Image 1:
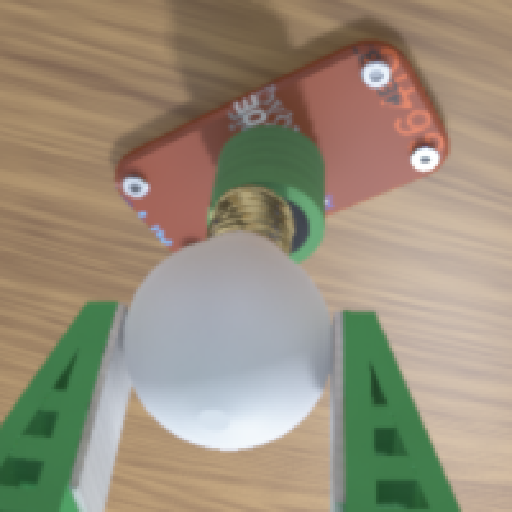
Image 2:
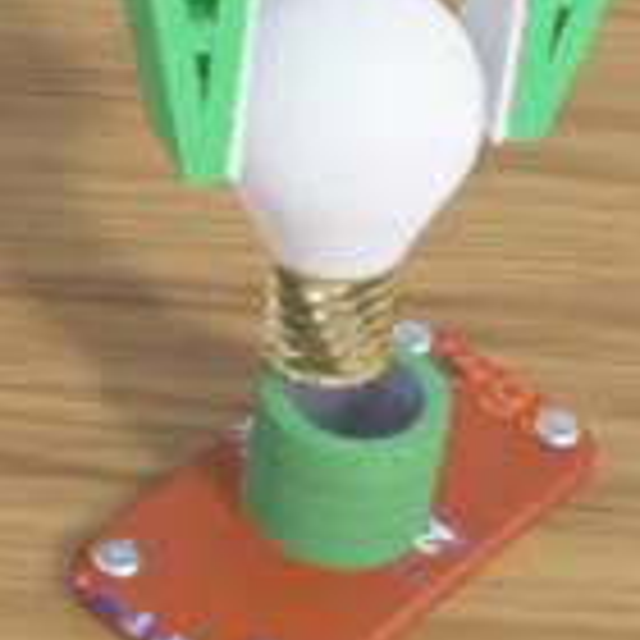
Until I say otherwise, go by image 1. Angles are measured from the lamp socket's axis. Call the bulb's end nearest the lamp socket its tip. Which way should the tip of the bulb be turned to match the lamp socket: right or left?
Left
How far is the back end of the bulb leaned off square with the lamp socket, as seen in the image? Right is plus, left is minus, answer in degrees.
-3°
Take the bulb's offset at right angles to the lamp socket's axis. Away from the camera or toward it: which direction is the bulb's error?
Toward the camera.
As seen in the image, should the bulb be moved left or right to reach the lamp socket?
Right
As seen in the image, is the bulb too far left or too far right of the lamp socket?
Too far left
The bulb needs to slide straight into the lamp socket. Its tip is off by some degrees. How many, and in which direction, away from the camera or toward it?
8 degrees, away from the camera.
